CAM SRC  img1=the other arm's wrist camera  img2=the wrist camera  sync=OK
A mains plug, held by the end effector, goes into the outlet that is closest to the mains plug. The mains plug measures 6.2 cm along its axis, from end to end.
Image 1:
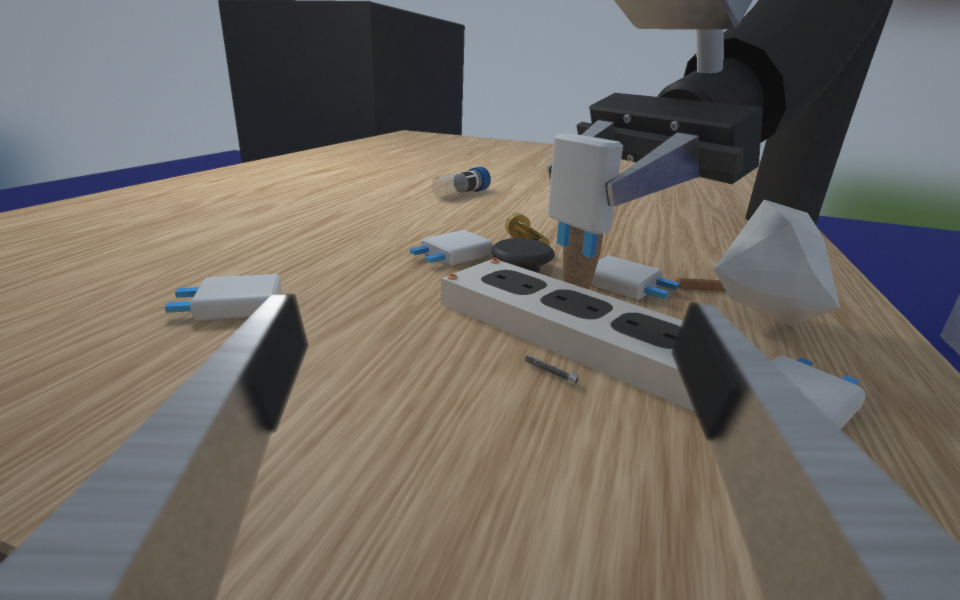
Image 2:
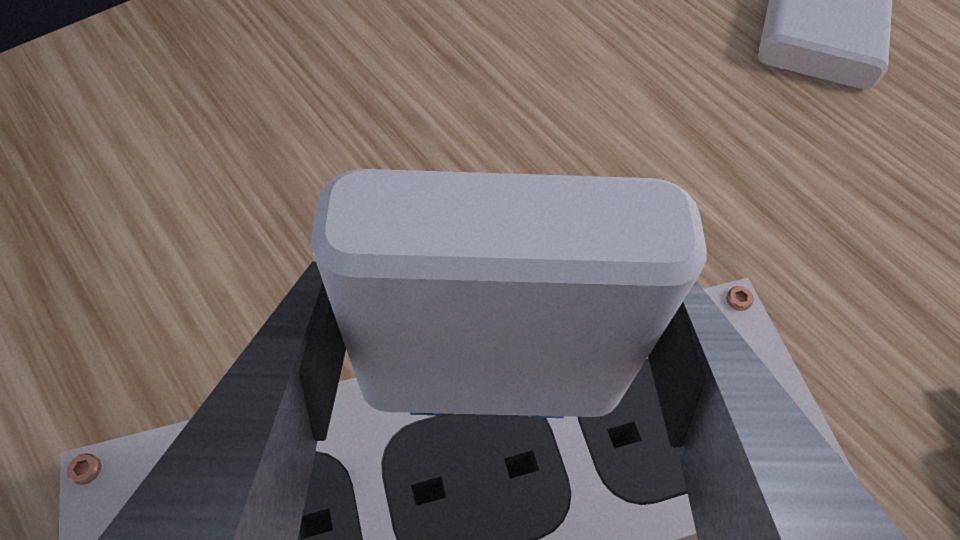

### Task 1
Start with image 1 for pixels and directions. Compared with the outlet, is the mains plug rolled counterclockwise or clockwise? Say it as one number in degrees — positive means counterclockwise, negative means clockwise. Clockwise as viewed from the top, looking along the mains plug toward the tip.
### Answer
-17

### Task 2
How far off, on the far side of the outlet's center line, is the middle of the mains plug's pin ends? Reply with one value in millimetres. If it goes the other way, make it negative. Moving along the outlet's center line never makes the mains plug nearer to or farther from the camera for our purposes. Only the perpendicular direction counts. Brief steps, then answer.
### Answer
Image 1: tip at (575, 250), outlet at (576, 303)
Image 2: tip at (487, 407), outlet at (475, 477)
Let g be the gap along the axis, d the offset away from image 1's camera, and s the offset to the right in image 1
s ≈ -4.8 mm
In image 1 it looks 30.4 mm out along the axis: 0.91 g + 0.41 d = 30.4
In image 2 it looks 1.0 mm across the axis (right is positive): 0.75 d - 0.66 s = 1.0
Solving: g = 34.7 mm, d = -2.9 mm
=> -2.9

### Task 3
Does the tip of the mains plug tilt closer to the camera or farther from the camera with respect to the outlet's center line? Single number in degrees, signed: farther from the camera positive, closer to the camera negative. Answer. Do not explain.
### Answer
0

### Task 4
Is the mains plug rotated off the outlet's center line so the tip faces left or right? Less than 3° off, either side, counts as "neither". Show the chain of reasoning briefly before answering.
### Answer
Tip at (575, 250)
50 mm back along its center line: (584, 161)
If it were straight, that would be at (586, 161)
The difference has a component of 1.6 px left
At about 1.89 px/mm, that's 1.6 / 1.89 = 0.8 mm
Its top leans asin(0.8 / 50) = 1° that way, so its tip points right
=> neither
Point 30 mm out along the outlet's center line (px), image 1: (582, 257)
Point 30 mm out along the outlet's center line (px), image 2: (478, 442)
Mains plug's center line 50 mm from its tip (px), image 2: (504, 273)
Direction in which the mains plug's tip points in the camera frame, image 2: [-0.04, 0.51, 0.86]
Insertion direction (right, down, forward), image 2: [-0.03, 0.50, 0.87]
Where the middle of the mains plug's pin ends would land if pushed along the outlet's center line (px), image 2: (482, 453)
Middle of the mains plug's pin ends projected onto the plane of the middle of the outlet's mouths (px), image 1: (568, 304)

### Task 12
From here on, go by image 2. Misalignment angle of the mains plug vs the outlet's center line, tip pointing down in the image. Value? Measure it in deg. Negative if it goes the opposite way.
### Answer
+1
